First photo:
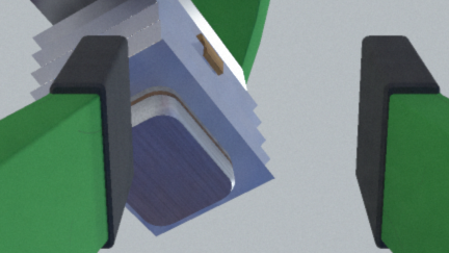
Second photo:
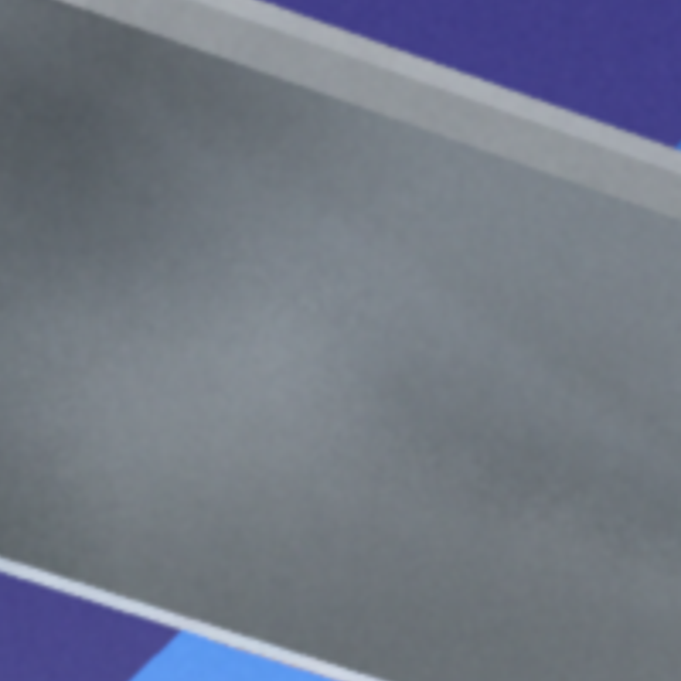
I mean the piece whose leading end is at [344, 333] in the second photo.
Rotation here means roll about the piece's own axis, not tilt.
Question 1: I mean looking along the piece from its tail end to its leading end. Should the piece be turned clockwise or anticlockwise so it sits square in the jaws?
Anticlockwise
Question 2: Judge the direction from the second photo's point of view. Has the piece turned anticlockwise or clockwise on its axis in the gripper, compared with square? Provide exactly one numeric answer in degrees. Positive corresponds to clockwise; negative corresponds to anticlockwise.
19.3
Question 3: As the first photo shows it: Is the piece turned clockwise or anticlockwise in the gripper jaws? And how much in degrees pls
Anticlockwise, 19.3°
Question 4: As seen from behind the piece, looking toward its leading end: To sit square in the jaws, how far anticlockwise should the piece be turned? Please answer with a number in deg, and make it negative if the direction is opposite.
19.3
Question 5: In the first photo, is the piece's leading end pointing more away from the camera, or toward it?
Toward
